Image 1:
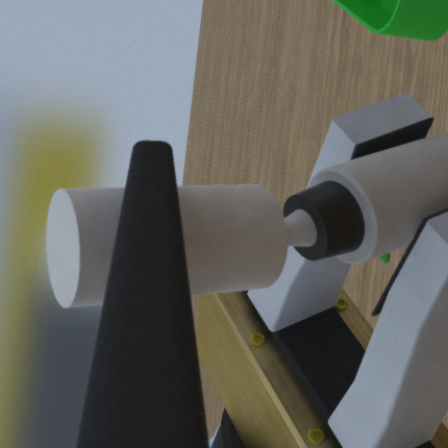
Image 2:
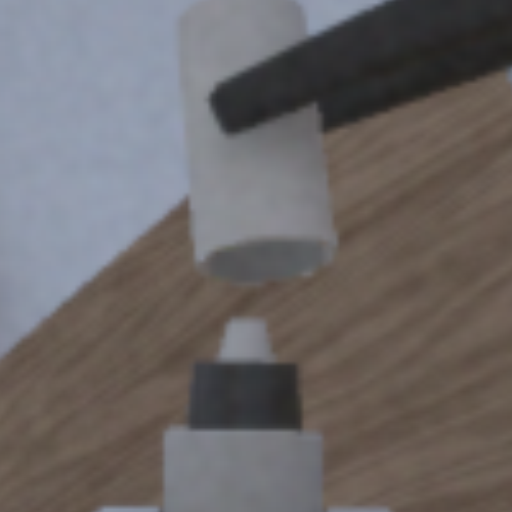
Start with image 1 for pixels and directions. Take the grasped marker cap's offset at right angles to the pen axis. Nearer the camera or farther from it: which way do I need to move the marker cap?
Farther from it.

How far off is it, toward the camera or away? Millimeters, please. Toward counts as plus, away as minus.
+6.1 mm

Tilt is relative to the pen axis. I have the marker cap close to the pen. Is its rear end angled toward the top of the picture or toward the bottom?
Top

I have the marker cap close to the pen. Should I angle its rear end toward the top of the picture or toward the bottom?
Bottom

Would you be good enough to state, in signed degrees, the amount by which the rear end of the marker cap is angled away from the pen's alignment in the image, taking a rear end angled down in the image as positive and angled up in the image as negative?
-12°

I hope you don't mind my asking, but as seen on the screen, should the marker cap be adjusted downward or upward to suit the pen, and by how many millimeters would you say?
Downward, 1.3 mm

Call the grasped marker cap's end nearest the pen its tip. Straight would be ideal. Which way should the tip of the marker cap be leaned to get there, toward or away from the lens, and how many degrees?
Toward the lens, 5°
